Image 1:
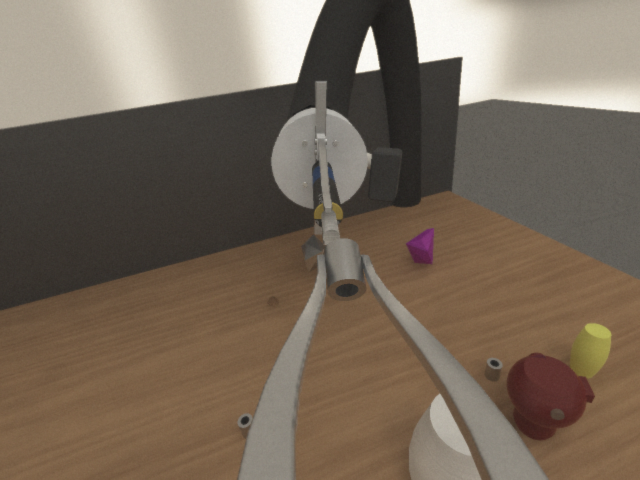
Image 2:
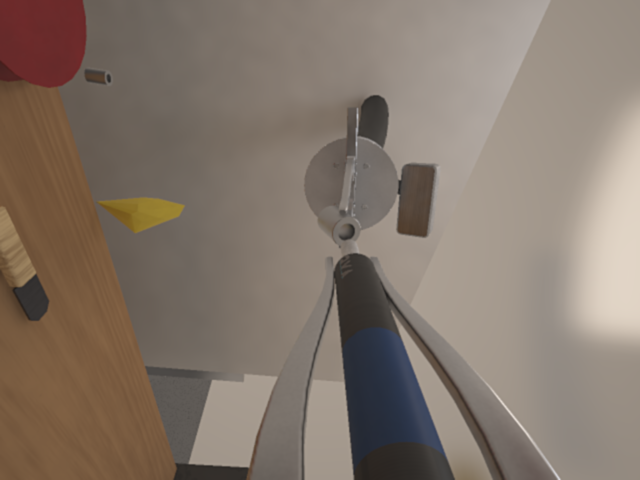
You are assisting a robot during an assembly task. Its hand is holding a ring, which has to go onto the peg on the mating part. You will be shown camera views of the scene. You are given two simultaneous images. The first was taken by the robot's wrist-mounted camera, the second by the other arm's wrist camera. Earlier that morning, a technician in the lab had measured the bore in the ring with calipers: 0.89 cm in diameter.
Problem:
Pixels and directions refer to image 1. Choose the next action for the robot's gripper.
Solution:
Tilt the ring's back end 20 degrees to the near side, pivoting on its leading end. Shift the ring 3 mm left and 1 mm to the near side. Then push it straight on.
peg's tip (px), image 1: (331, 237)
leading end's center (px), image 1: (341, 249)
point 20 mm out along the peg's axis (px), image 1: (334, 259)
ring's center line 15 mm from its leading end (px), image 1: (345, 278)
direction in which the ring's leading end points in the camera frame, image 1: [-0.06, -0.73, 0.68]
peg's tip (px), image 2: (348, 247)
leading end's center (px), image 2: (346, 232)
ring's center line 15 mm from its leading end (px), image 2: (334, 222)
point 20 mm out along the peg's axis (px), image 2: (345, 233)
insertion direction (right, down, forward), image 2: [0.00, 0.34, -0.94]
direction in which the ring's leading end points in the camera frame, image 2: [0.34, 0.35, -0.87]
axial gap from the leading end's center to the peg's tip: 12 mm
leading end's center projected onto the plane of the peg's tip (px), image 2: (348, 240)
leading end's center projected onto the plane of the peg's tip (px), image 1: (339, 237)
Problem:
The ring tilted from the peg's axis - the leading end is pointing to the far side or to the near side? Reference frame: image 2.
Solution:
far side
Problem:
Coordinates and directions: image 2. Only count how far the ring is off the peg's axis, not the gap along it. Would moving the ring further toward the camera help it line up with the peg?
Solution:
No
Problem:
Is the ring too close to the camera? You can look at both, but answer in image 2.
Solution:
Yes.
